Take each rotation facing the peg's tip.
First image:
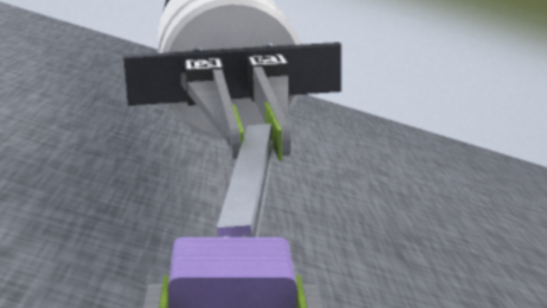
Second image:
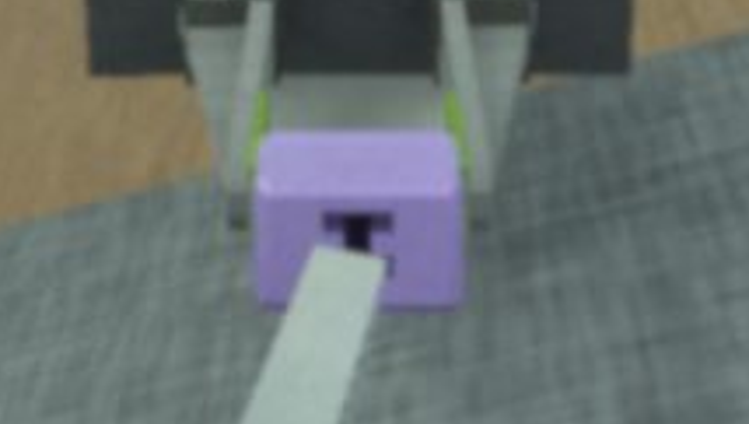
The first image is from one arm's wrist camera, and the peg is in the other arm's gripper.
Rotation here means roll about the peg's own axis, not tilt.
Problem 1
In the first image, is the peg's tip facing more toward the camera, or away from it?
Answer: toward

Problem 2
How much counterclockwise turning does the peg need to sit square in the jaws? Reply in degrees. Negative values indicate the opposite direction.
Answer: -6
